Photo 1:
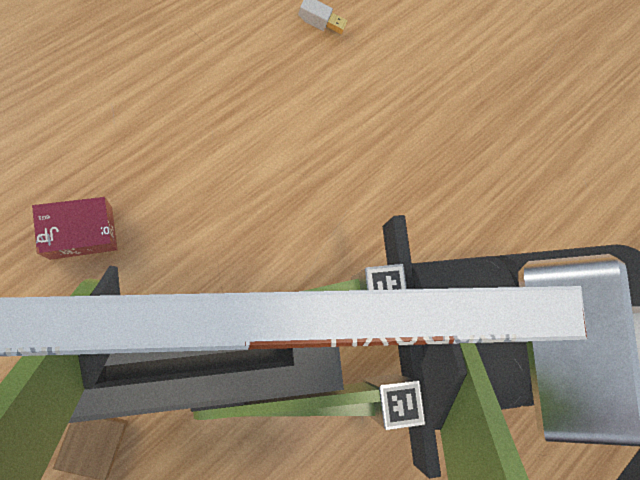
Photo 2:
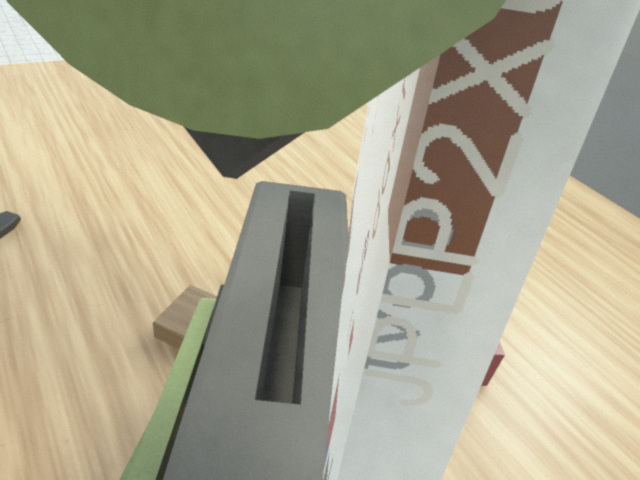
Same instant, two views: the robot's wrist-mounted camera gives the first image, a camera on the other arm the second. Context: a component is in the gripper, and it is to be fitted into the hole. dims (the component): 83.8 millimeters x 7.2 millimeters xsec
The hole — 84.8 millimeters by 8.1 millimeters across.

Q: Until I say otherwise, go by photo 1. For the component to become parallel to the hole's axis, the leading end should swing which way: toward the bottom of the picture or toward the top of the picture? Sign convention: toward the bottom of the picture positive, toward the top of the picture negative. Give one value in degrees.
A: 0

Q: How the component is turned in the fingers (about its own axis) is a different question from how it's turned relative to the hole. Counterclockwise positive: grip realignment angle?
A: -9°

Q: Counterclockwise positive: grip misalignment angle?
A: +9°

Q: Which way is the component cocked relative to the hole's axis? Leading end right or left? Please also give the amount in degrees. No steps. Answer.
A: 0°

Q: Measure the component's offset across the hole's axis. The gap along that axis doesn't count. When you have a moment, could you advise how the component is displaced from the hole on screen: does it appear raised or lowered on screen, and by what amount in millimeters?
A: Raised, 16 mm

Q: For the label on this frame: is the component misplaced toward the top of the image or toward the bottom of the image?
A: Top

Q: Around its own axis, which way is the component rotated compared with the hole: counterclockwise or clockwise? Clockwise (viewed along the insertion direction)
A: clockwise

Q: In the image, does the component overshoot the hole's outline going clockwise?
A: Yes.

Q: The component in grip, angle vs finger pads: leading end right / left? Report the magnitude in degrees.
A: right, 1°
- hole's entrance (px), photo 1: (184, 367)
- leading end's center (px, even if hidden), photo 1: (280, 326)
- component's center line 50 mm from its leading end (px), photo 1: (278, 324)
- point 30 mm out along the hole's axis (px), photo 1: (166, 374)
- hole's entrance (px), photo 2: (293, 266)
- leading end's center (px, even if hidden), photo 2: (363, 301)
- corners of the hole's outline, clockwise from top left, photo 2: (289, 190), (314, 193), (301, 404), (254, 400)
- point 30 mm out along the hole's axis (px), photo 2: (307, 152)
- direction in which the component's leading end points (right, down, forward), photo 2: [-0.13, 0.85, 0.51]
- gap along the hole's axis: 21 mm
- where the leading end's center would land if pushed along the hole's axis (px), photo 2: (343, 391)
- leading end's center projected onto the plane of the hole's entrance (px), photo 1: (280, 326)
